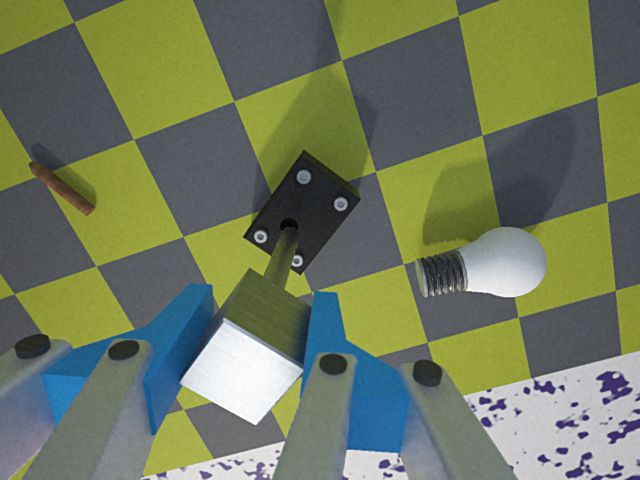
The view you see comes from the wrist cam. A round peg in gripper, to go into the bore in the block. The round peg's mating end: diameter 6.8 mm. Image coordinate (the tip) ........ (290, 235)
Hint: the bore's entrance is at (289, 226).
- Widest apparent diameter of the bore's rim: 18 px
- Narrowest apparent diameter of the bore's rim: 17 px
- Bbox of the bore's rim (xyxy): [280, 217, 298, 235]
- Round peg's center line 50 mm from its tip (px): (263, 312)
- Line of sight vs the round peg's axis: 23 degrees
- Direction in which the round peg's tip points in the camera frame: [0.04, -0.37, 0.93]
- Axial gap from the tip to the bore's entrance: 10 mm
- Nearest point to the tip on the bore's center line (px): (286, 235)
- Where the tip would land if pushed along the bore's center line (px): (292, 226)

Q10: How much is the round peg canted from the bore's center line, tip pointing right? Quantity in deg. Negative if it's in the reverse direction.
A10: 1

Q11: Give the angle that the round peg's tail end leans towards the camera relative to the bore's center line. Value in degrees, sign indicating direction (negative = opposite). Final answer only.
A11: -2

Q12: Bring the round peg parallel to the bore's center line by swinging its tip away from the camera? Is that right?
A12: Yes

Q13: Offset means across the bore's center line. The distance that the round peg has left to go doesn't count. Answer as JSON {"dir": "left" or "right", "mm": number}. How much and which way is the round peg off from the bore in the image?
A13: {"dir": "right", "mm": 1}
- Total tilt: 2 degrees
